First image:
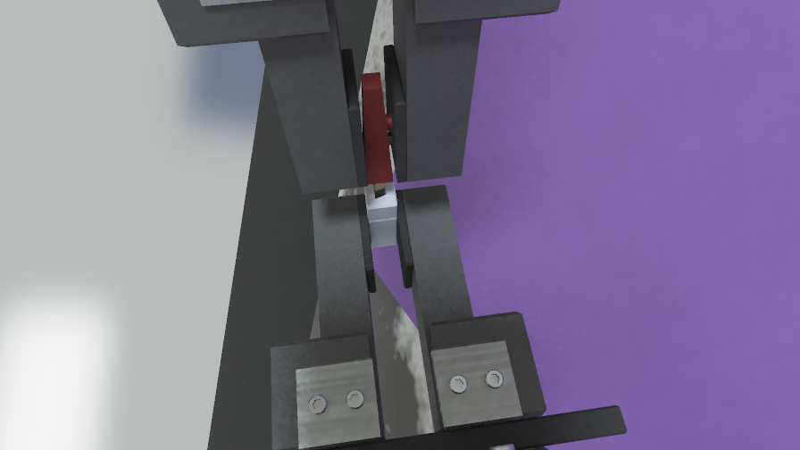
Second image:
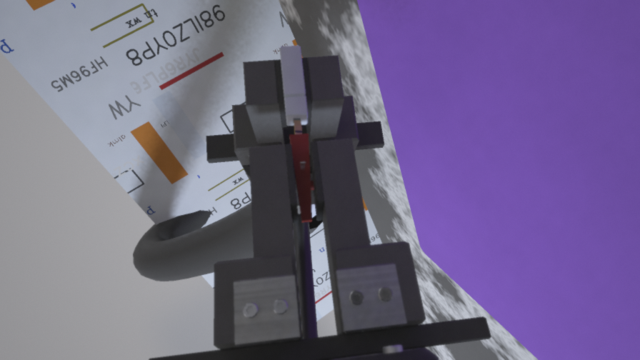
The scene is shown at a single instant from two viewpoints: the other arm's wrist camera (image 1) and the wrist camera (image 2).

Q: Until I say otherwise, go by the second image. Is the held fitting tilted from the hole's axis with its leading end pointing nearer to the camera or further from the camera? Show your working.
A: If it were straight, the held fitting would be seen about 68° from end-on
It's seen about 67° from end-on
Its rear end leans 68 - 67 = 1° nearer to the camera, so its leading end points further from the camera
Answer: Further

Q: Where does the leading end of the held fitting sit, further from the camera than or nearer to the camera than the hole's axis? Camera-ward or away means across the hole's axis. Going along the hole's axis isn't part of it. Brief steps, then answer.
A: The second image: leading end at (297, 122), hole at (297, 120)
The first image: leading end at (379, 183), hole at (379, 189)
Let g be the gap along the axis, d the offset away from the second image's camera, and s the offset to the right in the second image
s ≈ 0.0 mm
In the second image it looks 0.7 mm out along the axis: 0.93 g + 0.37 d = 0.7
In the first image it looks 1.6 mm out along the axis: 0.47 g - 0.88 d + 0.08 s = 1.6
Solving: g = 1.2 mm, d = -1.2 mm
Answer: Nearer

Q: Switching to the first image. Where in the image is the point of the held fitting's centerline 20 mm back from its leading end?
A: (375, 135)

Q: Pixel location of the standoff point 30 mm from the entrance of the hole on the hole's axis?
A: (375, 117)

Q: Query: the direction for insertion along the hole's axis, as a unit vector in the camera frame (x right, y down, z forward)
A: [-0.01, 0.40, 0.92]

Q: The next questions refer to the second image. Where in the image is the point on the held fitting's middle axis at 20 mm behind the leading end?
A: (302, 174)

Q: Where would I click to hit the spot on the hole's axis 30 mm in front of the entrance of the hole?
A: (305, 199)

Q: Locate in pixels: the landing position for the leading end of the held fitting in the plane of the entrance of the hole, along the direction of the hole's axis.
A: (297, 119)

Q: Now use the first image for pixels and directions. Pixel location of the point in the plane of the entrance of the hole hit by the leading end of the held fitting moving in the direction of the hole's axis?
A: (379, 185)
